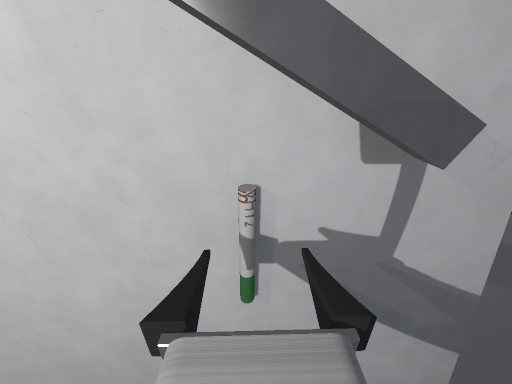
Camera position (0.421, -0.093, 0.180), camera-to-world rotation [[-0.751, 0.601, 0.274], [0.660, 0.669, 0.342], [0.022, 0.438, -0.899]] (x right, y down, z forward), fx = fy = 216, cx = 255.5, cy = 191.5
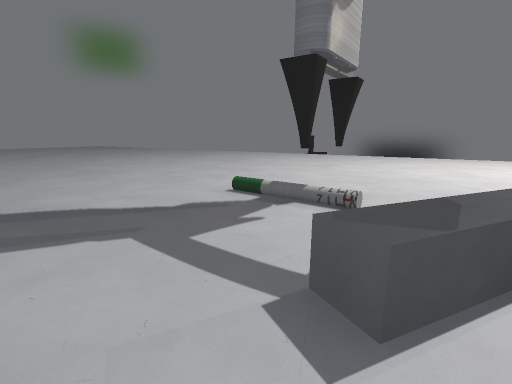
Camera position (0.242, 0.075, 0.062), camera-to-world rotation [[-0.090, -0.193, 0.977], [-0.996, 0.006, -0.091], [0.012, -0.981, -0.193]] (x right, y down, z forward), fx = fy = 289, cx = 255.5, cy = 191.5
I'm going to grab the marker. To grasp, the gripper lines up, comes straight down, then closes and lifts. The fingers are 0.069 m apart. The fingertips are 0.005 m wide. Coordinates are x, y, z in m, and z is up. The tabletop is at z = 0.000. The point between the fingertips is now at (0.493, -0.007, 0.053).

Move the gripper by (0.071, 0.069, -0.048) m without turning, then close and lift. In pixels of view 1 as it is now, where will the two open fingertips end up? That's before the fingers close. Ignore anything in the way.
(218, 289) and (278, 288)

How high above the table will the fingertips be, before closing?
0.004 m

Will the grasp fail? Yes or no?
No

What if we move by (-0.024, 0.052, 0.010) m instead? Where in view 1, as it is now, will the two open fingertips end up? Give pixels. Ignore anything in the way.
(280, 283) and (369, 281)

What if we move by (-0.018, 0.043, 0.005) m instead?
(265, 275) and (353, 273)

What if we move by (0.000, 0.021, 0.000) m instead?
(229, 267) and (316, 265)

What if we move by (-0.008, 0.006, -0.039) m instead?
(228, 222) and (303, 221)

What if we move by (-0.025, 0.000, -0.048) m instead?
(238, 201) and (312, 200)

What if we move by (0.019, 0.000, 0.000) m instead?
(193, 264) and (282, 262)
